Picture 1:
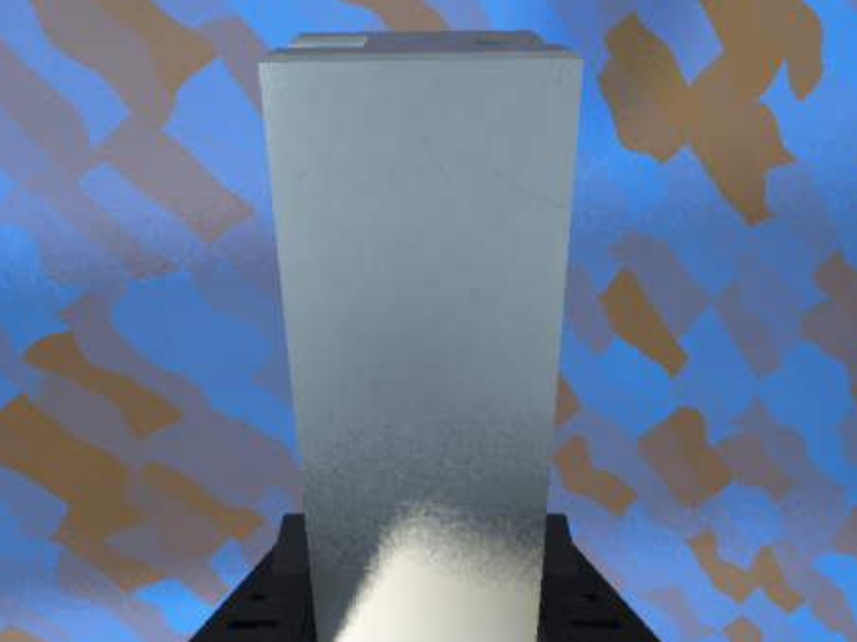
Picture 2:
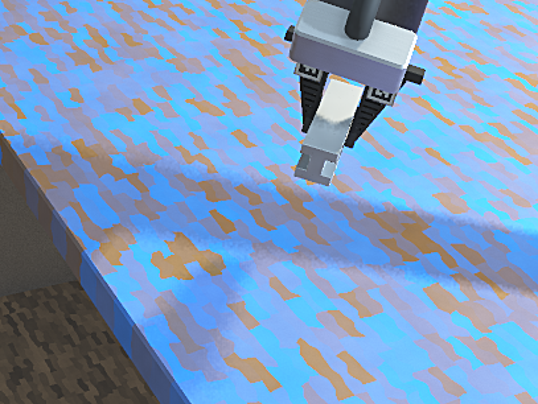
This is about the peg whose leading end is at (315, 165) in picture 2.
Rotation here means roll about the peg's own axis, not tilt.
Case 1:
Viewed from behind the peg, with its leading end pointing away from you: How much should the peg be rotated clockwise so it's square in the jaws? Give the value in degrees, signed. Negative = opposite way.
-2
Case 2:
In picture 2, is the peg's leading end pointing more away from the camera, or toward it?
Toward
